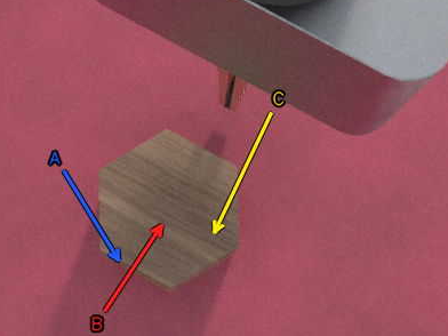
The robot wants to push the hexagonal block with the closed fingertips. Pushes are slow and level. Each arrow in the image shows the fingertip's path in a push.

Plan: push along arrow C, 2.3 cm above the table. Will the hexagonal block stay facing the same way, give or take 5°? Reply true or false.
false
